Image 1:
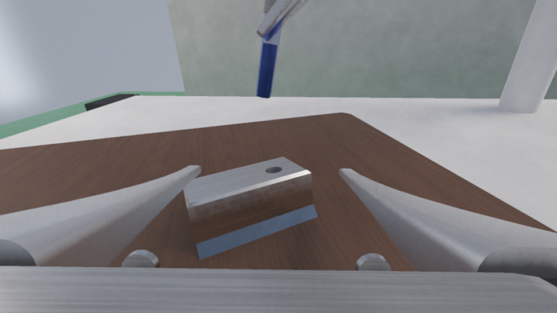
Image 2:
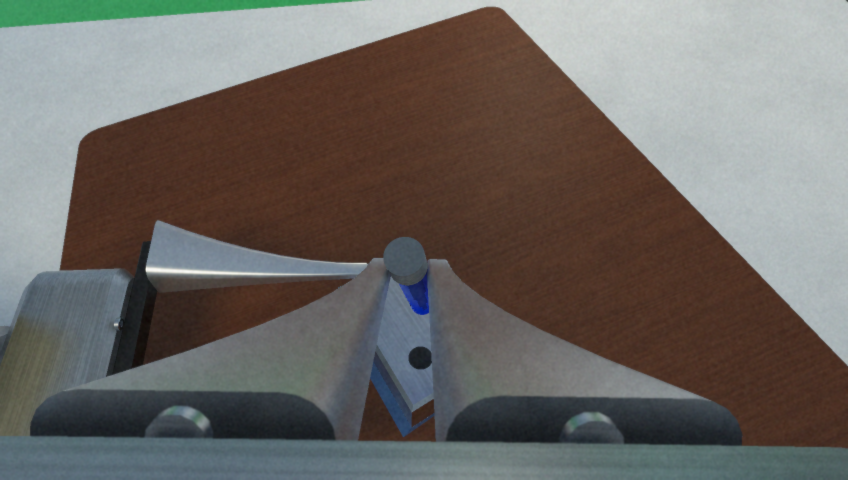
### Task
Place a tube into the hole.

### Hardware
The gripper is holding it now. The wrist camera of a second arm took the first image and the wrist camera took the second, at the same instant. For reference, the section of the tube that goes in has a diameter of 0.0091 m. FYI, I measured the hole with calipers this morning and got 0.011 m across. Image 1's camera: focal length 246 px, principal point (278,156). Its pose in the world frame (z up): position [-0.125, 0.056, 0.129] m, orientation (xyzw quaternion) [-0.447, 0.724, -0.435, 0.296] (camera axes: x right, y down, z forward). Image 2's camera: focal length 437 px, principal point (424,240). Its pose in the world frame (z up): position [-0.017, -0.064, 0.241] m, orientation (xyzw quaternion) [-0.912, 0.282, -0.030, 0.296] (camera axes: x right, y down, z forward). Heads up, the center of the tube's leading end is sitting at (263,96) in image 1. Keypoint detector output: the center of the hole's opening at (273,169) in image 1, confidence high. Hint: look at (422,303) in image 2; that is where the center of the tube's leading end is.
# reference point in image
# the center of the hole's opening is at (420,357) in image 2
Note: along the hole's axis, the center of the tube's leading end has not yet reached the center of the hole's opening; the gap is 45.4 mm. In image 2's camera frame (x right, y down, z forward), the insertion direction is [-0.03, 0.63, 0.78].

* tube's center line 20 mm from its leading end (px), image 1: (268,59)
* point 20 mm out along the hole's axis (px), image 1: (270,139)
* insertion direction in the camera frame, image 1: [0.11, 0.94, 0.31]
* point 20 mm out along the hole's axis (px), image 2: (421,337)
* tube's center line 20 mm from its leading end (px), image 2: (416,287)
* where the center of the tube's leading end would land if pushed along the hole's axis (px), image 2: (420,355)
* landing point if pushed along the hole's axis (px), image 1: (272,170)
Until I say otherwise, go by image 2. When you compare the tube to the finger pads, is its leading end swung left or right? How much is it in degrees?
7 degrees right
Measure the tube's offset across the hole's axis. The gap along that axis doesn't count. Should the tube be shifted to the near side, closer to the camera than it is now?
Yes
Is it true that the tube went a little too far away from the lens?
Yes
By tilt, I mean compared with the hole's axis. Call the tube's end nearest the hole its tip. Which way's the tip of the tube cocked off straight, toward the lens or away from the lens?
Away
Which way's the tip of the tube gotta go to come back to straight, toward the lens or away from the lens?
Toward
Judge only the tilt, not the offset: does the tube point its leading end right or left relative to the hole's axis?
right
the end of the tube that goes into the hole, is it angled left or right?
right
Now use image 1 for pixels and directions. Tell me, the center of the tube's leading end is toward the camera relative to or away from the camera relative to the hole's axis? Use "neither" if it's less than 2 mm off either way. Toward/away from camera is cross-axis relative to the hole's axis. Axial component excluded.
neither
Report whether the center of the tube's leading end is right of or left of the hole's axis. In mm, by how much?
1 mm left
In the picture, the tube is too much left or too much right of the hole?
Too much left
